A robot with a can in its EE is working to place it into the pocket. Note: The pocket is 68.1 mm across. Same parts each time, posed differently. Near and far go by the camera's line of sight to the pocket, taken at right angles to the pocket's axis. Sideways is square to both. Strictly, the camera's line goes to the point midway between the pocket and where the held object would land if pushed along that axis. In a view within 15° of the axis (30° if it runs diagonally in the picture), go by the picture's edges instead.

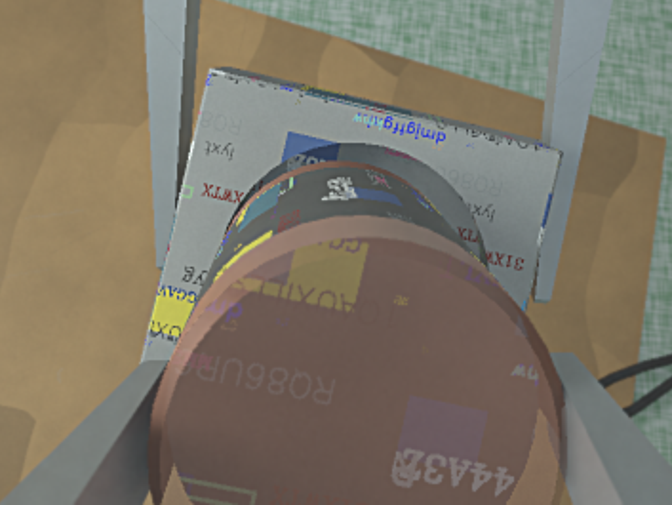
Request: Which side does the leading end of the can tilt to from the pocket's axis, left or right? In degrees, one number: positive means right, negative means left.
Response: -5
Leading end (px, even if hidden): (338, 282)
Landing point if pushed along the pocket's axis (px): (339, 277)
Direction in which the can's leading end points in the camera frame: [-0.09, 0.01, 1.00]
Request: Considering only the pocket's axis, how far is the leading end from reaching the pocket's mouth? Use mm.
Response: Can't tell exactly from nearly end-on: about 0 to 25 mm. A side view would help.

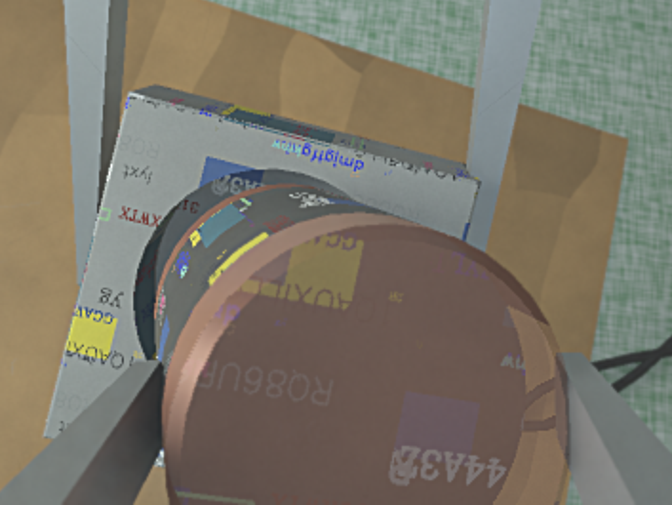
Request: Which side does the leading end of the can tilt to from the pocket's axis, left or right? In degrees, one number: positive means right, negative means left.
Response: -12
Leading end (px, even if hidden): (281, 307)
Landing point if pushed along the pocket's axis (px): (285, 297)
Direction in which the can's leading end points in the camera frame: [-0.26, 0.08, 0.96]
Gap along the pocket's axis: 8.0 mm

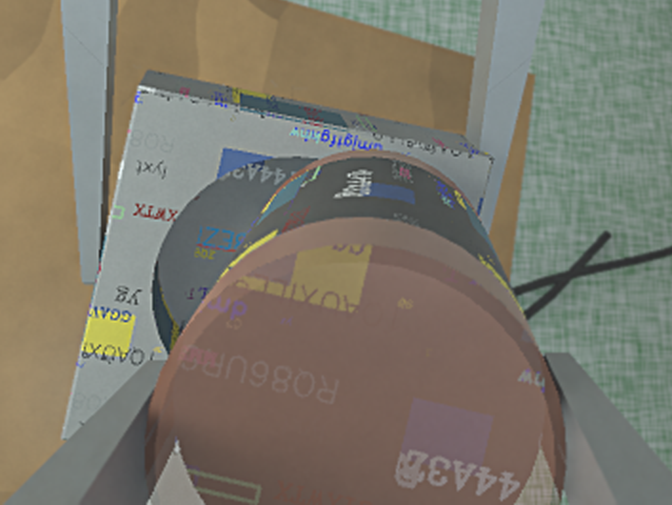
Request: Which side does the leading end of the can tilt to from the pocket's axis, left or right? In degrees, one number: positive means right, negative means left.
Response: 8
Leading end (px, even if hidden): (369, 269)
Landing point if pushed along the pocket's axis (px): (364, 257)
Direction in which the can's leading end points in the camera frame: [0.00, -0.03, 1.00]
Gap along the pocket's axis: 8.6 mm

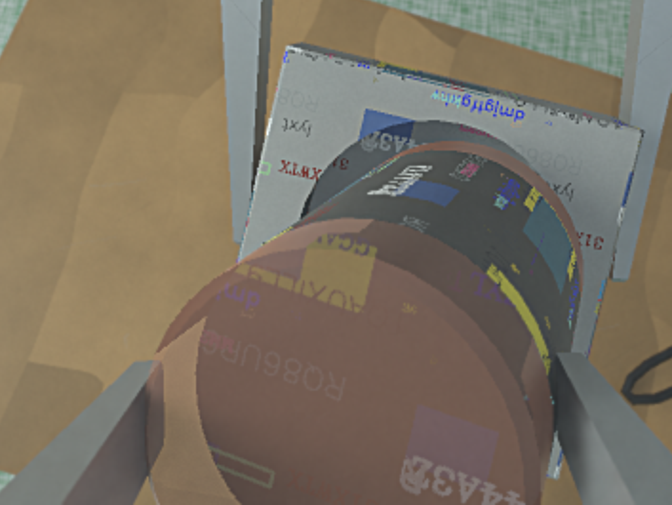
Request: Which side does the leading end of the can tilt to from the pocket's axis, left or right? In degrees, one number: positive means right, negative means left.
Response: 13
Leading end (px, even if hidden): (458, 262)
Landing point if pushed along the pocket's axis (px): (457, 255)
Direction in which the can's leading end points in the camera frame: [0.27, -0.06, 0.96]
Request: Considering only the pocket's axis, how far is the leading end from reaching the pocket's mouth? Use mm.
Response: Can't tell exactly from nearly end-on: about 2 to 26 mm. A side view would help.

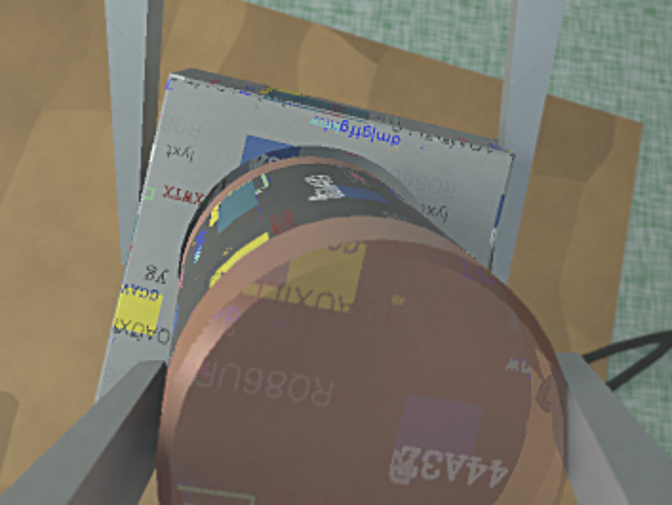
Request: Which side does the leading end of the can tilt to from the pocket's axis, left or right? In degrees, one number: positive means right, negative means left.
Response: -10
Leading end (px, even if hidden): (305, 278)
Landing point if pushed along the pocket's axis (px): (309, 264)
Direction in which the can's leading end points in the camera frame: [-0.18, 0.00, 0.98]
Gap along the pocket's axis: 12.0 mm

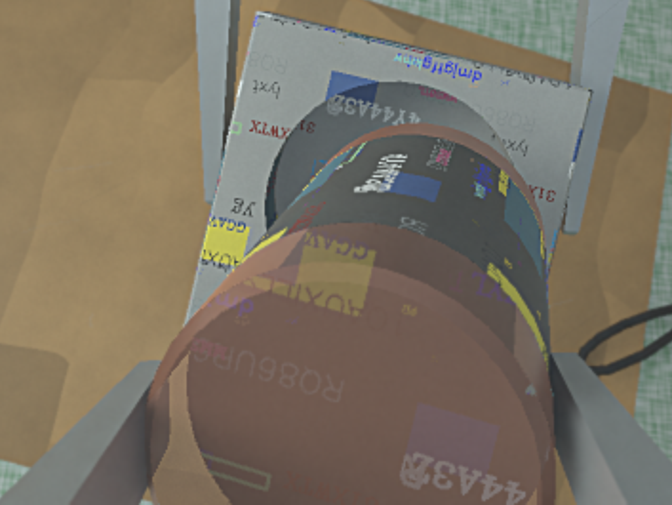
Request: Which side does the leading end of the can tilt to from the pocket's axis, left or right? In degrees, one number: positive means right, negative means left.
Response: 9
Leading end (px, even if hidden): (421, 241)
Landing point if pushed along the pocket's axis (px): (418, 224)
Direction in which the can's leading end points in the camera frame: [0.15, -0.12, 0.98]
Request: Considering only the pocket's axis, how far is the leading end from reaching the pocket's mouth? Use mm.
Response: Can't tell exactly from nearly end-on: about 14 to 40 mm. A side view would help.
